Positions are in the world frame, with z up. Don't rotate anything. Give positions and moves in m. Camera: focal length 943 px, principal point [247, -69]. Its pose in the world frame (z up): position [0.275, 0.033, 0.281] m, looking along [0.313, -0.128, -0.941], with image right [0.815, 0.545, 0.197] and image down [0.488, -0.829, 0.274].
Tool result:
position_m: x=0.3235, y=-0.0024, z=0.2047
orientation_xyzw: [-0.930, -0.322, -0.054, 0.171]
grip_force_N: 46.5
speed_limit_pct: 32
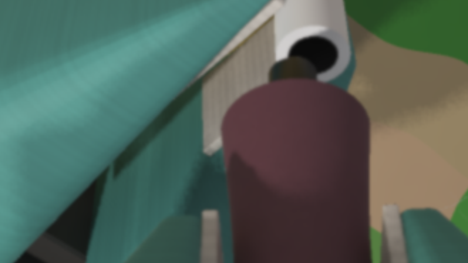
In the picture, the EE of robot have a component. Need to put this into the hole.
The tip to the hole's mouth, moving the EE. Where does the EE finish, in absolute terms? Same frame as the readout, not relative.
x=0.3263, y=-0.0001, z=0.2008
